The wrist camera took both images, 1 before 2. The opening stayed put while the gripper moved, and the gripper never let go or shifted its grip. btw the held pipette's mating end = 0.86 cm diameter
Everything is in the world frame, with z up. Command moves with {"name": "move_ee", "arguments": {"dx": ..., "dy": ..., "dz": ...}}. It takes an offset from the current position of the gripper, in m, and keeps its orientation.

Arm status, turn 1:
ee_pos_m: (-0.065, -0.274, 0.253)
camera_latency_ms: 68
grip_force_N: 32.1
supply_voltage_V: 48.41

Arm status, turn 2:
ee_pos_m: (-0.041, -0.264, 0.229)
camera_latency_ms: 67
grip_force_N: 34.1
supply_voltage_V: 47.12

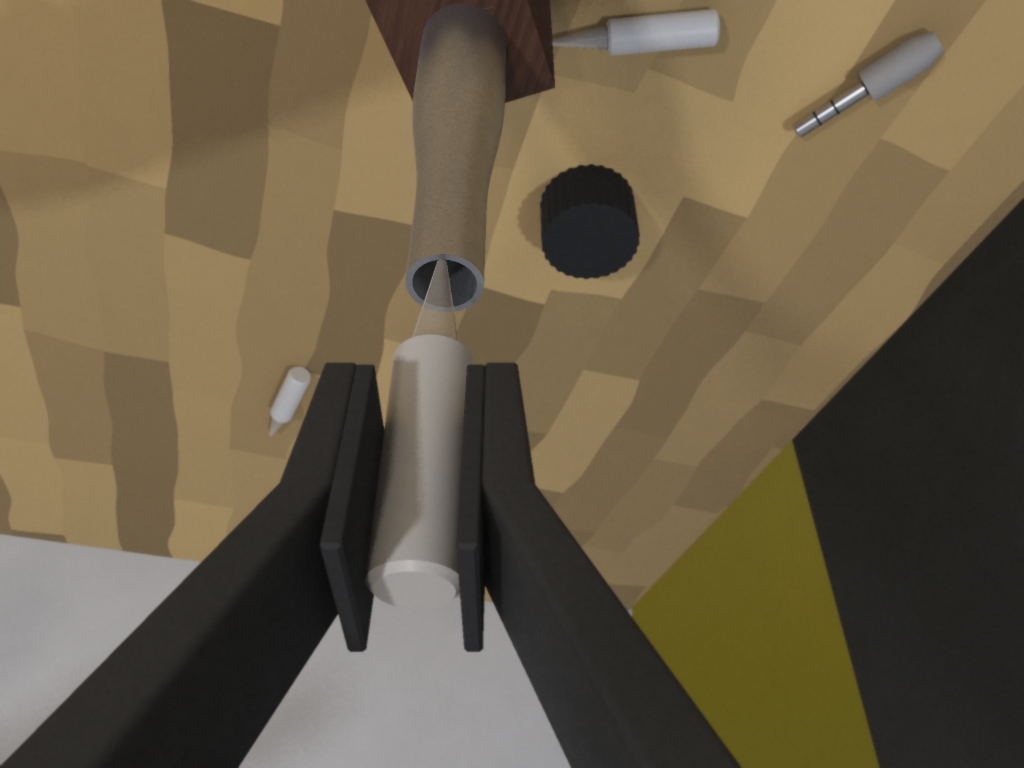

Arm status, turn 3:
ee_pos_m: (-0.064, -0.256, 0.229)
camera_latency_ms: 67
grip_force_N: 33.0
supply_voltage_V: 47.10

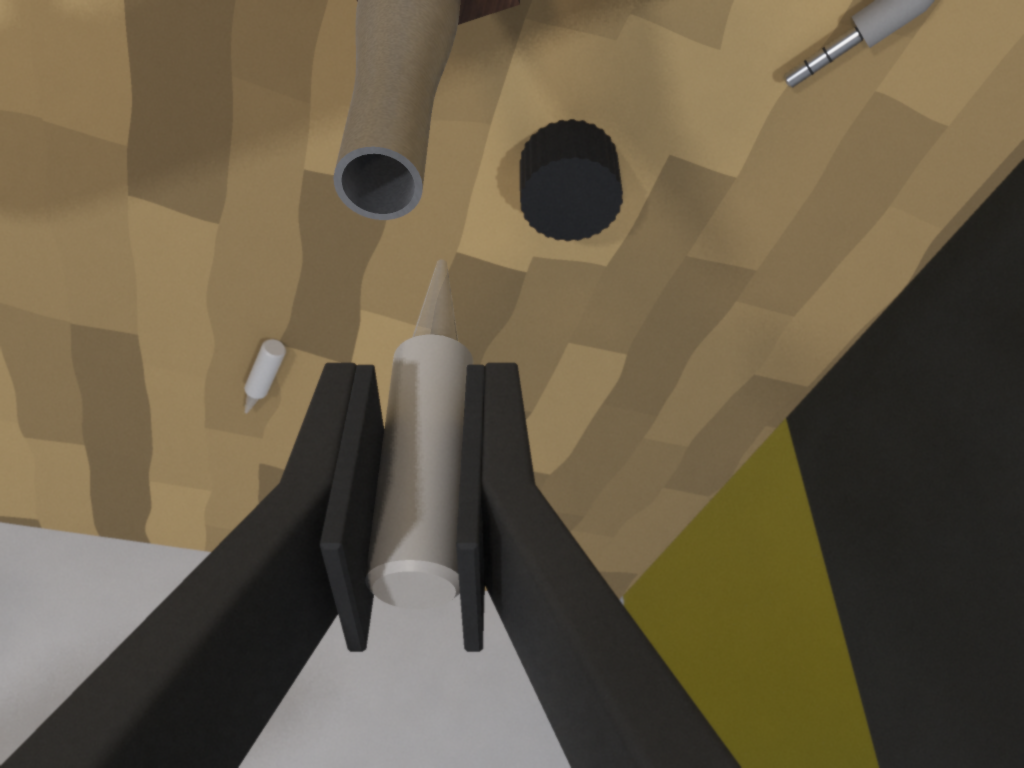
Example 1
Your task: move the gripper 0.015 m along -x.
{"name": "move_ee", "arguments": {"dx": -0.015, "dy": 0.000, "dz": 0.000}}
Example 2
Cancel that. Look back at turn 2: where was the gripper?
(-0.041, -0.264, 0.229)
